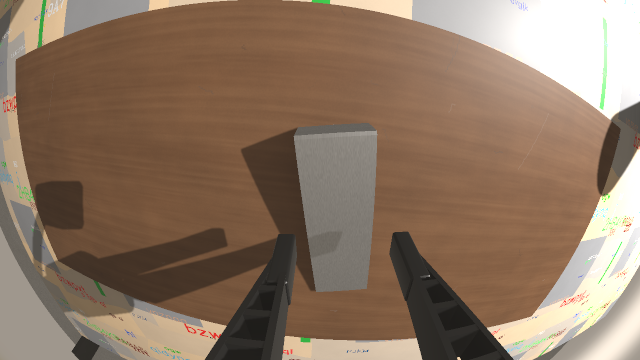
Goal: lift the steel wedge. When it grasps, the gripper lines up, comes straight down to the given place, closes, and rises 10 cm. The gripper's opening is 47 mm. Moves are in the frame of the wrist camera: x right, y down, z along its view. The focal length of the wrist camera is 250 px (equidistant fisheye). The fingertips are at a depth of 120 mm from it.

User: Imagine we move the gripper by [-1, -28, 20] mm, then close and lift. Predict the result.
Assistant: It's held firmly, and lifts cleanly.

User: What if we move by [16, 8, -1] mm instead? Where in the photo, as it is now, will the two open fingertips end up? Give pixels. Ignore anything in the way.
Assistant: [328, 261] and [418, 256]

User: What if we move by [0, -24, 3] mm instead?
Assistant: [296, 197] and [390, 196]
